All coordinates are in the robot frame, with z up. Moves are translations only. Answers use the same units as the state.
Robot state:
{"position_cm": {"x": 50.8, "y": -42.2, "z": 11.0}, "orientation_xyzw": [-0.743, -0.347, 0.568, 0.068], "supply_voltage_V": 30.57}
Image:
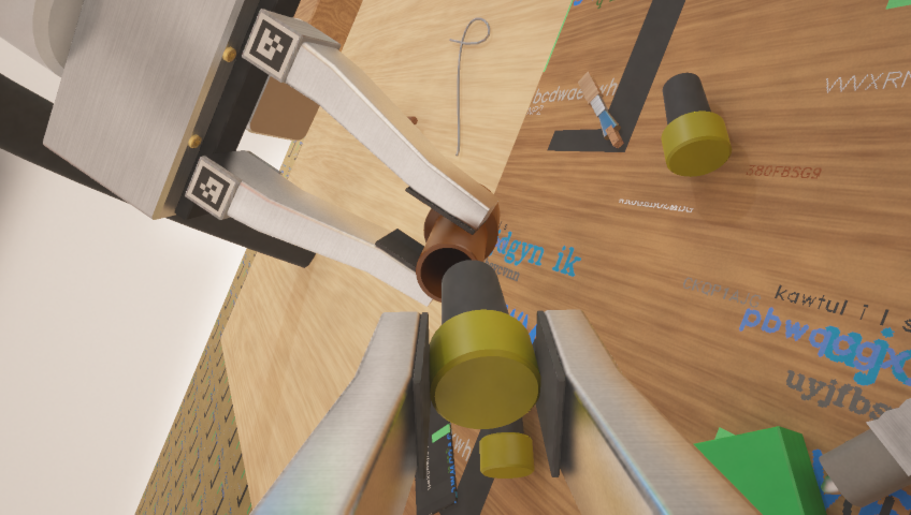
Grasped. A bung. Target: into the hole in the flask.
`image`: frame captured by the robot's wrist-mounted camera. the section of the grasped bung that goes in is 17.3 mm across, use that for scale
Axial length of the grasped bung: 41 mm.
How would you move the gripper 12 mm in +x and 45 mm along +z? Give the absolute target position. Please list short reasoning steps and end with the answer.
Now at {"x": 50.8, "y": -42.2, "z": 11.0}
Move by {"x": 1.2, "y": 0.0, "z": 4.5}
x: 50.8 + 1.2 = 52.0
y: -42.2 + 0.0 = -42.2
z: 11.0 + 4.5 = 15.5
Answer: {"x": 52.0, "y": -42.2, "z": 15.5}
